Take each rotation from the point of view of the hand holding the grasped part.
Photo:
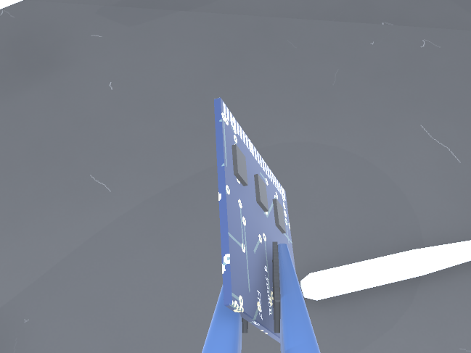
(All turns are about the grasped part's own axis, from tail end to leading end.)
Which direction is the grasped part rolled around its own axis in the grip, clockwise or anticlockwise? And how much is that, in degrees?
anticlockwise, 20 degrees
